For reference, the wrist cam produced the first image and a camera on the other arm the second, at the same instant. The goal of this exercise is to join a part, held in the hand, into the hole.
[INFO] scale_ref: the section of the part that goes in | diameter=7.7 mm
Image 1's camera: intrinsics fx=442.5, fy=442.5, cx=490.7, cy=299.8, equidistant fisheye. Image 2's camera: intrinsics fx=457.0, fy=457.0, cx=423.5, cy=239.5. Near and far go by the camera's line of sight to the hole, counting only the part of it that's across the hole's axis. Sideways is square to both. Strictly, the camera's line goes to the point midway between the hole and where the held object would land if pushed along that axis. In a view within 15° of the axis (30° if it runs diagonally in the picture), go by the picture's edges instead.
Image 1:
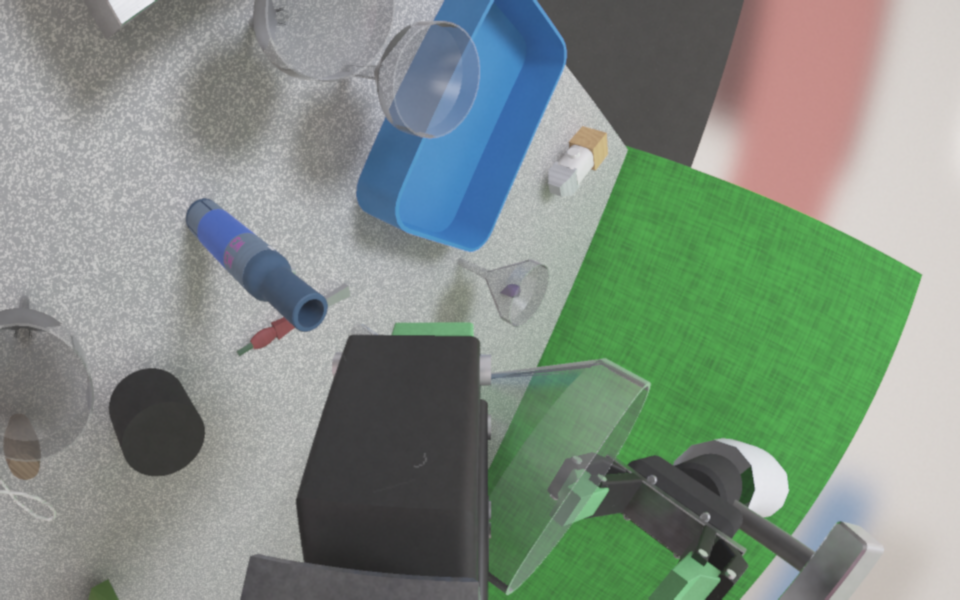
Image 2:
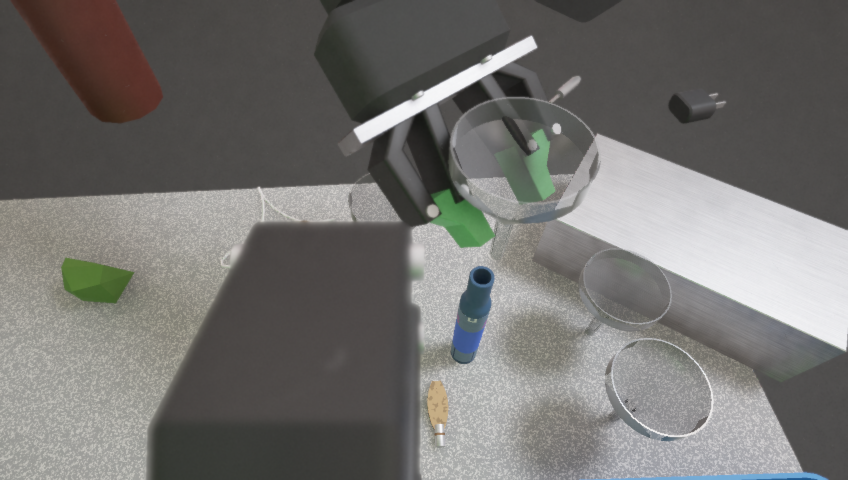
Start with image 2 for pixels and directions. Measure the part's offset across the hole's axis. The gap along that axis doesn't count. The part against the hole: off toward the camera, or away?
away
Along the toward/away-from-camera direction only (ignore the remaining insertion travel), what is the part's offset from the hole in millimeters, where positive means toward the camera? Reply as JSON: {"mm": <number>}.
{"mm": -1}
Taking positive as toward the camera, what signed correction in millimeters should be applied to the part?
+1 mm
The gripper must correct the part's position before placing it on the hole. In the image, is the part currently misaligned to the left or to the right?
To the right
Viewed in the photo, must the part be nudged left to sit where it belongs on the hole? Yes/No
Yes
